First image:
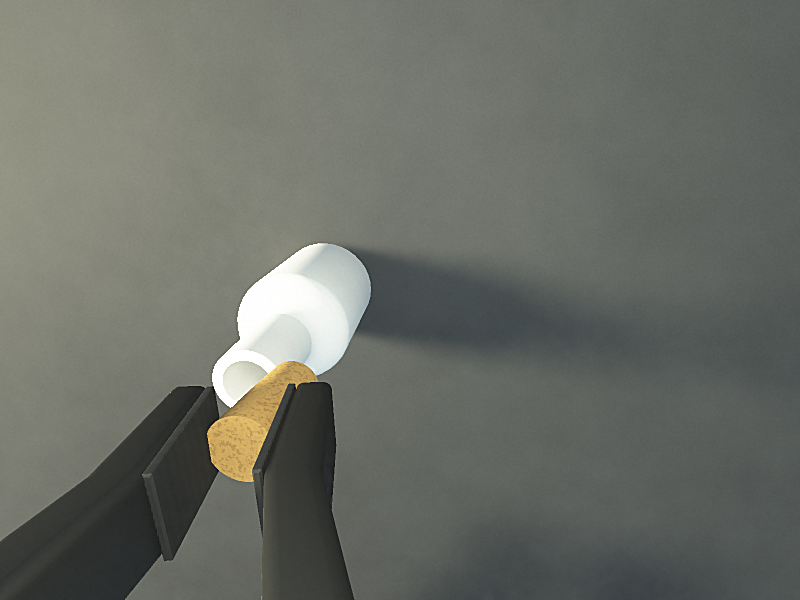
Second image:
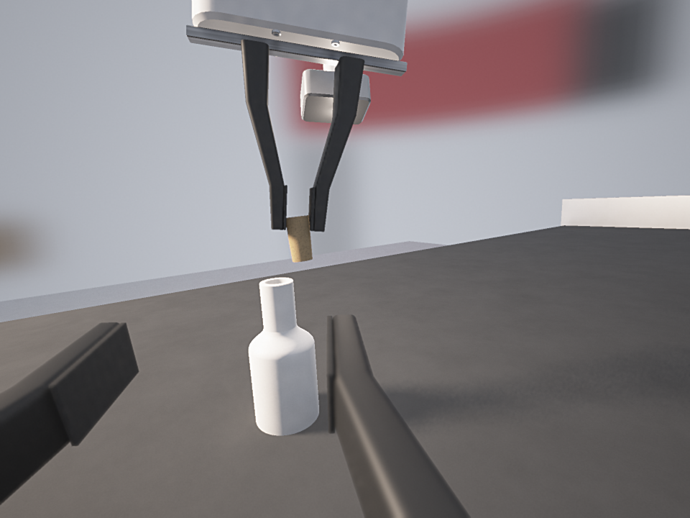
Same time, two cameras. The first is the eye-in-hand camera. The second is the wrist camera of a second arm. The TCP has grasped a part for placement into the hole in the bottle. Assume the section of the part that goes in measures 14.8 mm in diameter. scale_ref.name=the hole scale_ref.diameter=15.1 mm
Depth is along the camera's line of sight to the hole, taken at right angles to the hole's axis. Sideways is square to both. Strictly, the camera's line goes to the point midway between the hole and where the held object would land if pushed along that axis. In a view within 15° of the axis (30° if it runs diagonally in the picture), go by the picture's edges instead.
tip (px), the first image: [294, 384]
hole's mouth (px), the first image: [247, 383]
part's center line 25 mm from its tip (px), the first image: [251, 437]
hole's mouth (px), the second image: [276, 281]
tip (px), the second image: [302, 260]
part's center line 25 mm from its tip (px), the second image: [297, 223]
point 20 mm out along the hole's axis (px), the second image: [273, 251]
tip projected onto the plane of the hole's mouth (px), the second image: [303, 276]
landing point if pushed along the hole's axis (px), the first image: [306, 364]
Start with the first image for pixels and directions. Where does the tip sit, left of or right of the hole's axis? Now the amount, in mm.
right, 10.6 mm
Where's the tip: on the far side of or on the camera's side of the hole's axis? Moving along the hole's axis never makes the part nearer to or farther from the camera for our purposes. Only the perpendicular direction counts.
camera's side
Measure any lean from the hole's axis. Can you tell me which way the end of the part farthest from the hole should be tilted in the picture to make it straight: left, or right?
Right
